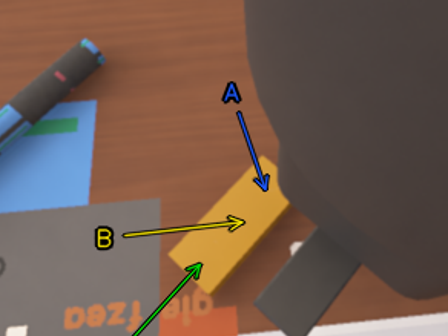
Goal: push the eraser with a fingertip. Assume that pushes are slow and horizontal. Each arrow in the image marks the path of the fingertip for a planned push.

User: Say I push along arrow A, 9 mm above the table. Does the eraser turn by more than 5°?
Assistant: Yes
